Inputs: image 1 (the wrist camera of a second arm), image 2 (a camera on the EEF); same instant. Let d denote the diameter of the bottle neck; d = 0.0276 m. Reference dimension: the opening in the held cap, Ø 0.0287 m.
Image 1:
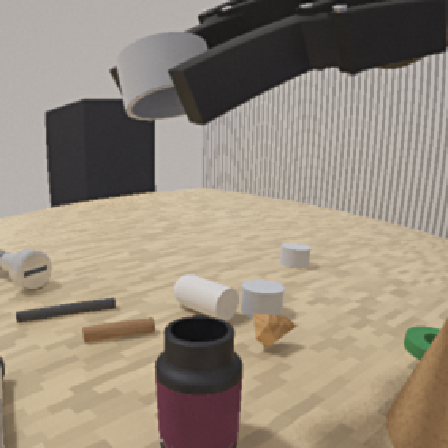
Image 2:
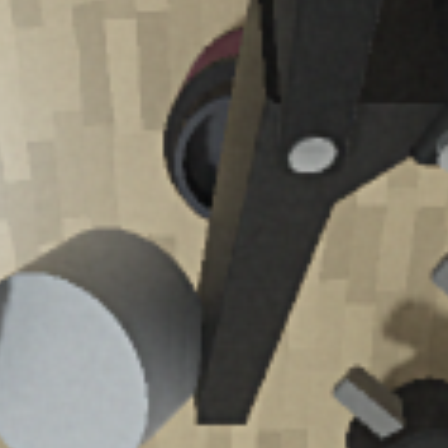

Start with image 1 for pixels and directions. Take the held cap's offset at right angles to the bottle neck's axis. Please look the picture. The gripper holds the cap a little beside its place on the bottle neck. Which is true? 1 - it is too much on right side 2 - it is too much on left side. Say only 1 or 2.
2

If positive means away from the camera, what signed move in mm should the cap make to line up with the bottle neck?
-8.0 mm

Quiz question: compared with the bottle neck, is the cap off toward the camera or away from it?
Away from it

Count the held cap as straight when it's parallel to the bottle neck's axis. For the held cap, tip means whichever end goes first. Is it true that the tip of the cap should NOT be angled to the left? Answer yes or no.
no

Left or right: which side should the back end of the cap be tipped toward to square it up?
Right

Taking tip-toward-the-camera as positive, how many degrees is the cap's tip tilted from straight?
16 degrees
